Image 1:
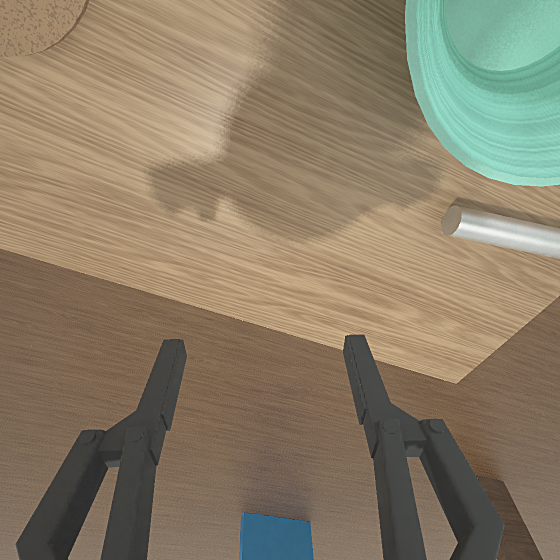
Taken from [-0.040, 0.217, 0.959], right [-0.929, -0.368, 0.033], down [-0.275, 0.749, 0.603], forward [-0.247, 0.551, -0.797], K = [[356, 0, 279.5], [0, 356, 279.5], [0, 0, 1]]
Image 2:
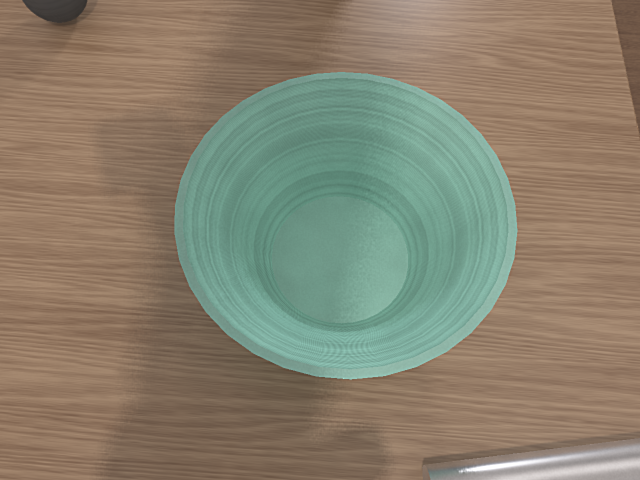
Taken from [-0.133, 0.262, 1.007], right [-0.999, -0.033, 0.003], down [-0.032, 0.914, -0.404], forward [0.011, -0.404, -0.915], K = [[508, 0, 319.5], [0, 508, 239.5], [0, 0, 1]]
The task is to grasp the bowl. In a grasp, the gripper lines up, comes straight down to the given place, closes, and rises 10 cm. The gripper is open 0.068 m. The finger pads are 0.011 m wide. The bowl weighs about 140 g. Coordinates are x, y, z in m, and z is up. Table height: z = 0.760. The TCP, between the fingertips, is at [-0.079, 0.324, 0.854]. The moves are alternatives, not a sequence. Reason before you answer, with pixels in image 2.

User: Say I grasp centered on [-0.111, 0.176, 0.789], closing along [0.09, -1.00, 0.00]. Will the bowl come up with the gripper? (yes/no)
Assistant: Open fingertips: [275, 193] and [278, 330]
Their height above the table: 0.029 m
Way in: a finger hits the bowl at [261, 336].
Answer: no

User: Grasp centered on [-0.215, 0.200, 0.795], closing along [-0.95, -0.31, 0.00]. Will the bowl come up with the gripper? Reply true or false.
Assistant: Open fingertips: [441, 334] and [586, 291]
Their height above the table: 0.035 m
Way in: a finger hits the bowl at [460, 331].
Answer: false
